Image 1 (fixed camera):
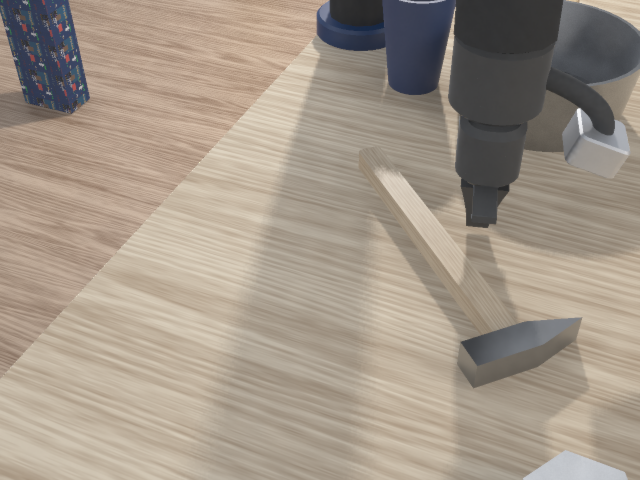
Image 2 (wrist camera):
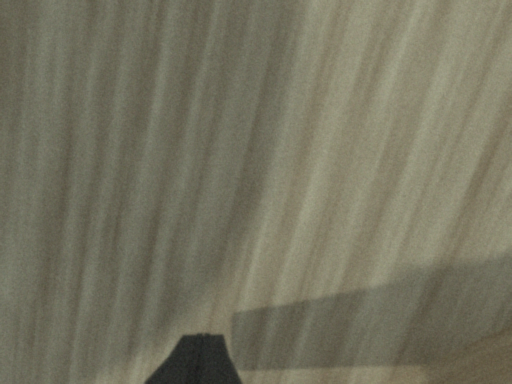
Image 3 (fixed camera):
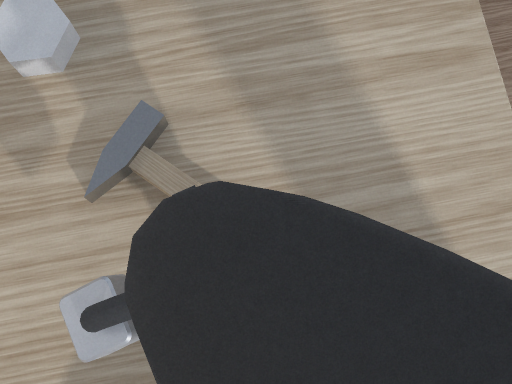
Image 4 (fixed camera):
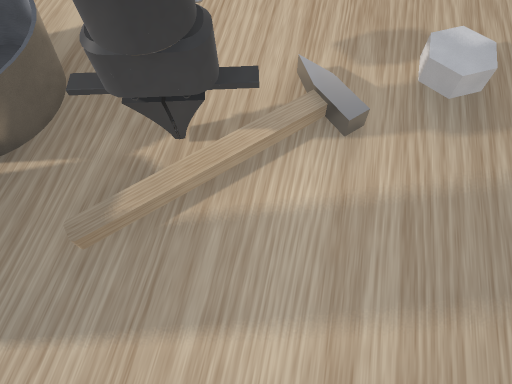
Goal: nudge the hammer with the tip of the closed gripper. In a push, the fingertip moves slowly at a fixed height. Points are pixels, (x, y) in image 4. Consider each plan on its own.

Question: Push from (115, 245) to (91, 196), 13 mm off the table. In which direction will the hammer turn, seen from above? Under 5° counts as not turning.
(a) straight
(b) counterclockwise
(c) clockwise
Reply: c

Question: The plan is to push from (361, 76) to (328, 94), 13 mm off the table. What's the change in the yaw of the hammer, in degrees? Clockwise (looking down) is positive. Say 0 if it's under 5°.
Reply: 0

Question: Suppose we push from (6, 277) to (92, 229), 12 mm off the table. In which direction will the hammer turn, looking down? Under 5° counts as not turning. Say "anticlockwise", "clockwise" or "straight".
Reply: straight
